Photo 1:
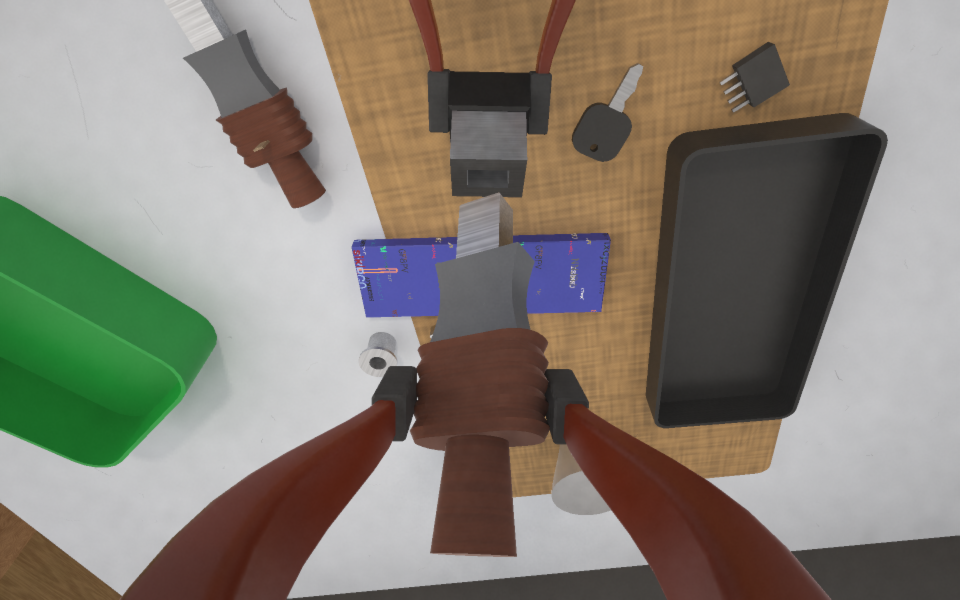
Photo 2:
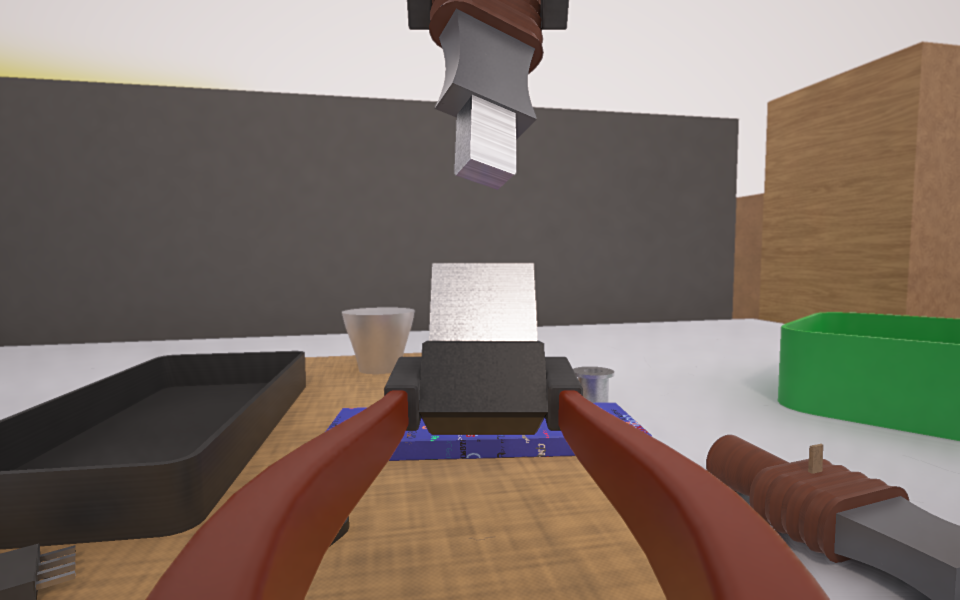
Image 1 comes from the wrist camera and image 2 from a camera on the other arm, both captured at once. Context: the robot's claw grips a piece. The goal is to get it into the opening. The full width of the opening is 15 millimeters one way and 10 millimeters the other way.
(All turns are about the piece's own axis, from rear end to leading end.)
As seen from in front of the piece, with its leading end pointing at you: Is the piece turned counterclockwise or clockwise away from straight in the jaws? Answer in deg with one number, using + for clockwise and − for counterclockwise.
29.5
